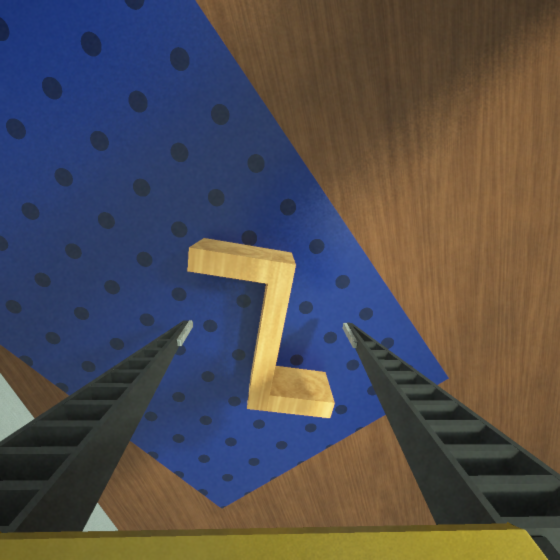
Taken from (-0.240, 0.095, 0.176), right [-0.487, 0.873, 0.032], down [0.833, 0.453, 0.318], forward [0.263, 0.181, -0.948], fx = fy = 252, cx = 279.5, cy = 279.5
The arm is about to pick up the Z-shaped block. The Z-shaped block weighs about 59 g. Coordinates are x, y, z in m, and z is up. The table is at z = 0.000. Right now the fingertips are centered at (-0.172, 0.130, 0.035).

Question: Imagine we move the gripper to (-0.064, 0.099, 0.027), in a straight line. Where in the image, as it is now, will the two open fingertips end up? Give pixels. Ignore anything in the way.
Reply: (99, 414) and (227, 414)

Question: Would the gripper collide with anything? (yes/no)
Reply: yes
